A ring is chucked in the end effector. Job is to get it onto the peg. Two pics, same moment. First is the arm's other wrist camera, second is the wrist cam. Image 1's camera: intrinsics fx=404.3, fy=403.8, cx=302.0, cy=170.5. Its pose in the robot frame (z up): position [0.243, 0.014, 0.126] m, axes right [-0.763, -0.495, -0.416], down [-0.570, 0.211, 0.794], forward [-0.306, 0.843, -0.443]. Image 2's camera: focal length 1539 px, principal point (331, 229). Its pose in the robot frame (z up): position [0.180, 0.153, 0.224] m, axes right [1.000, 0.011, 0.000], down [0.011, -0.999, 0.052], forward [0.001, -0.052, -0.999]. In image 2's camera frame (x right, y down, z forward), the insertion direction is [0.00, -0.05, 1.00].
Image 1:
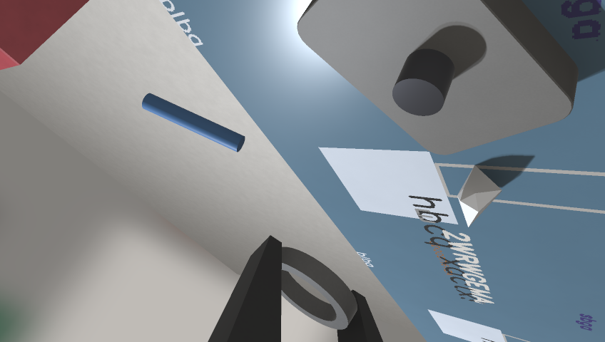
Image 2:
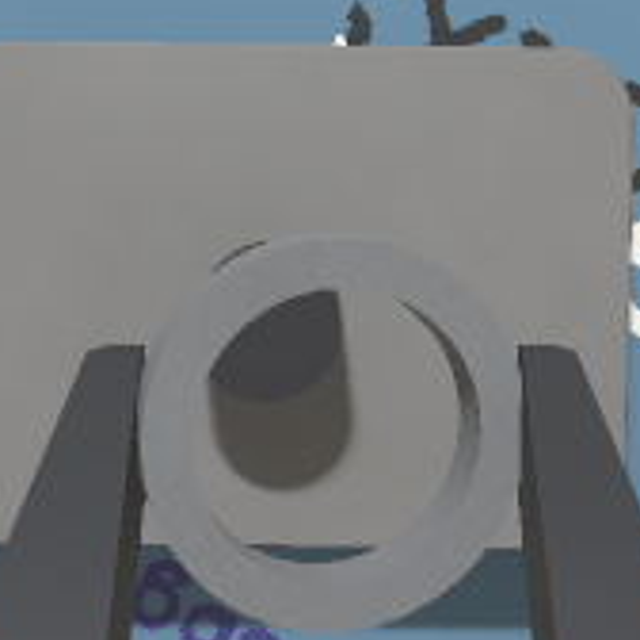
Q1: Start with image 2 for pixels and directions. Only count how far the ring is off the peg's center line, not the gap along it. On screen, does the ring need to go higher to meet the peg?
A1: No

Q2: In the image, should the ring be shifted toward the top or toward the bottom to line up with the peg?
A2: Toward the bottom

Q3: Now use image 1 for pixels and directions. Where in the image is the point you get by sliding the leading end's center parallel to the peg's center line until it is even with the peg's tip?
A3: (399, 86)

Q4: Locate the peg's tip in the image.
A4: (417, 98)

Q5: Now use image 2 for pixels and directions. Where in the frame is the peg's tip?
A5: (265, 325)

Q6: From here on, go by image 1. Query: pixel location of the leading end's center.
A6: (314, 281)

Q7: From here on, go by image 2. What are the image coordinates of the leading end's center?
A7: (323, 422)

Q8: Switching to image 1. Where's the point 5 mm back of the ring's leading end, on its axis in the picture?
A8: (305, 293)

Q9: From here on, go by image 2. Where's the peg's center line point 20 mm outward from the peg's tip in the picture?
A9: (258, 343)

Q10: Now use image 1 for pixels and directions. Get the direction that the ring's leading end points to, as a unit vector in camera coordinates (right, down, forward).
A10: [0.57, -0.64, 0.52]

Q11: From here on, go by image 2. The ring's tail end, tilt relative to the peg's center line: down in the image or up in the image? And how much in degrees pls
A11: down, 1°

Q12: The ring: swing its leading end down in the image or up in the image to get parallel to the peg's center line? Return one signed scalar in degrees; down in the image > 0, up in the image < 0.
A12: 1

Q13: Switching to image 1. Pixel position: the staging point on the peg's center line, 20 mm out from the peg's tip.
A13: (402, 133)

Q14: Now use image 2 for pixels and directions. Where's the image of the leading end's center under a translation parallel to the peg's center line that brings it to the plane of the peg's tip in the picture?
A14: (326, 312)

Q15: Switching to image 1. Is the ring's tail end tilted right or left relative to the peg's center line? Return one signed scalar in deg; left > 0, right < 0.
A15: 11

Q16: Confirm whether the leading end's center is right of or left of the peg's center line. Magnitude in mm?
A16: left, 9 mm

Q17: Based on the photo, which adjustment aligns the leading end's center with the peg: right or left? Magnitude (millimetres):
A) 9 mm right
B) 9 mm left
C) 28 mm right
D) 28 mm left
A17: A
